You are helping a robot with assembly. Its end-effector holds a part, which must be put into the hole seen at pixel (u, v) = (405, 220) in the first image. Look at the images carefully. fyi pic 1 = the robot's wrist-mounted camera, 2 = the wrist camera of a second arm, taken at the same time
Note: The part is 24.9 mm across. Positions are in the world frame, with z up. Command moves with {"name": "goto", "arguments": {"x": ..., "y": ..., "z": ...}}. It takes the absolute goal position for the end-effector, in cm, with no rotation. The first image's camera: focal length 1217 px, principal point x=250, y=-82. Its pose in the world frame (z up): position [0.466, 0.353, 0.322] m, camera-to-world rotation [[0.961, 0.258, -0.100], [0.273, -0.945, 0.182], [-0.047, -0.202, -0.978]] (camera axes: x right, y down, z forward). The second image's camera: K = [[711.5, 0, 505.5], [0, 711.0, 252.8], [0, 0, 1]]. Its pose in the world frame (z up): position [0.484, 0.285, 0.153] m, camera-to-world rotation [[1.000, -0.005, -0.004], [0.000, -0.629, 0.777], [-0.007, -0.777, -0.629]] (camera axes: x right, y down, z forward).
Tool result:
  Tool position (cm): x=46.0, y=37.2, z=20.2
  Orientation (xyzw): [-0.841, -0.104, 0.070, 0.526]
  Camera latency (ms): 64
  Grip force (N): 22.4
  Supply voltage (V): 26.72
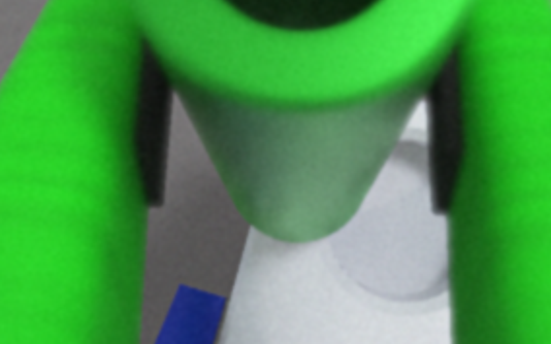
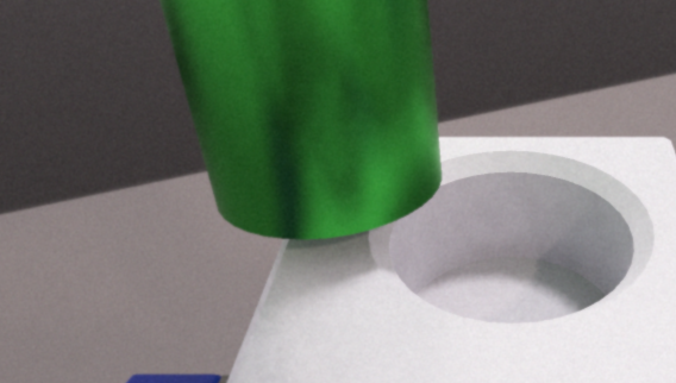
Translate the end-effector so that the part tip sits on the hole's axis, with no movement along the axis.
{"name": "goto", "arguments": {"x": 48.0, "y": 36.9, "z": 20.2}}
